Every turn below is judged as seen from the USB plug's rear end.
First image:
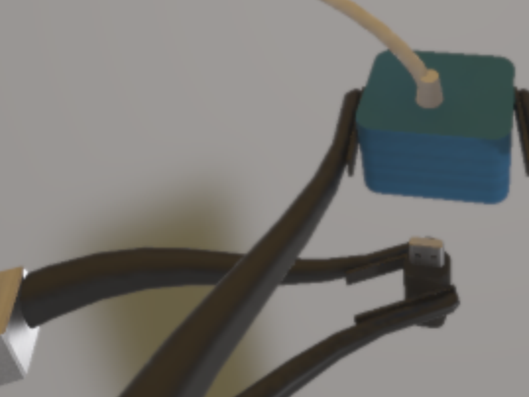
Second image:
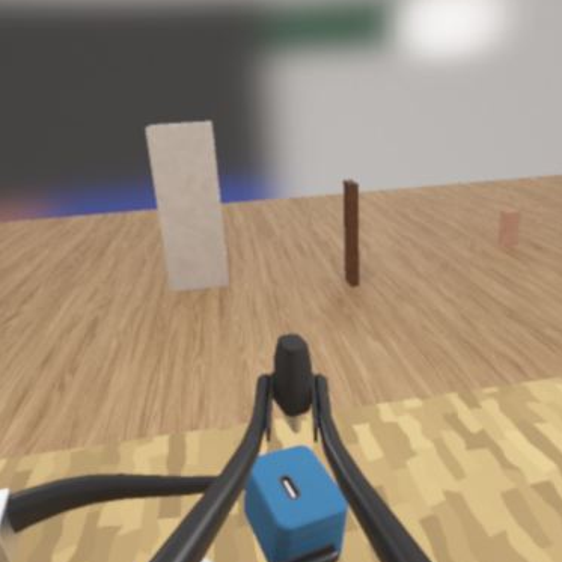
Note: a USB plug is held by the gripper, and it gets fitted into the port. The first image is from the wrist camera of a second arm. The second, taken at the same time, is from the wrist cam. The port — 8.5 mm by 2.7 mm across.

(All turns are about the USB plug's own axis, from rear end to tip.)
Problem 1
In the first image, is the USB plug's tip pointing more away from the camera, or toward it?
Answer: Toward

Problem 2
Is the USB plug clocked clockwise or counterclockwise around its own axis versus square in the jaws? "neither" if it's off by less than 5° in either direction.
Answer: Counterclockwise

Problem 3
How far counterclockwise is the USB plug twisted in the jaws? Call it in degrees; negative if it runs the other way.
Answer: 26
